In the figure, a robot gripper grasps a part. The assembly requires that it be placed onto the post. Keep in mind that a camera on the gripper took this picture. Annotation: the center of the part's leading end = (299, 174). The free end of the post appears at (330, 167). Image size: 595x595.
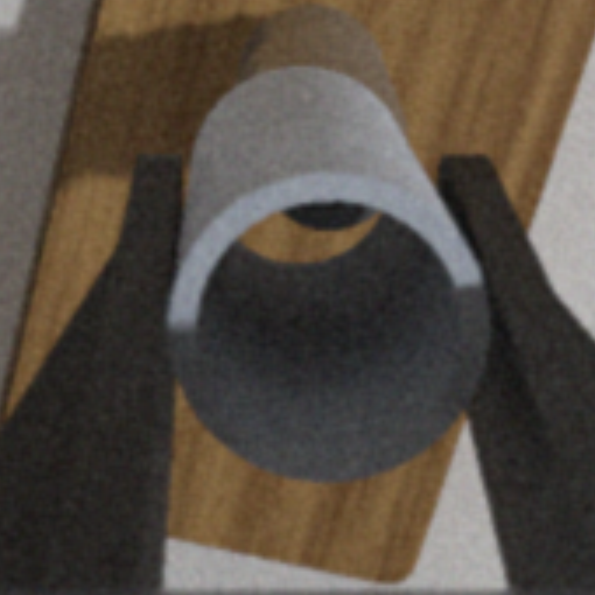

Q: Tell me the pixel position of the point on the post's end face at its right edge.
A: (397, 154)
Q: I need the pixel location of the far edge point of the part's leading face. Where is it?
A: (320, 278)
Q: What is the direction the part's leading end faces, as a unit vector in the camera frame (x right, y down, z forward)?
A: [0.00, -0.23, 0.97]
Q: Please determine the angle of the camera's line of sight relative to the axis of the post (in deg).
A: 18 degrees
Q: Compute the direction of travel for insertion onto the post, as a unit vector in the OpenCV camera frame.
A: [-0.02, -0.36, 0.93]
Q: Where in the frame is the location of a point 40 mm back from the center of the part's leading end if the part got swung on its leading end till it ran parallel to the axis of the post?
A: (333, 378)
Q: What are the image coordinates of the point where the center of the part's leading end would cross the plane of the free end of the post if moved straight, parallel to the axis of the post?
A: (298, 167)
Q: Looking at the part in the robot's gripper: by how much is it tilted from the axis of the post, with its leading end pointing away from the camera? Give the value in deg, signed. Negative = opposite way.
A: 8
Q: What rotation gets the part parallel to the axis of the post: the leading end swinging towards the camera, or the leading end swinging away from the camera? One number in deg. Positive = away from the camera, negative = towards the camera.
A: -8
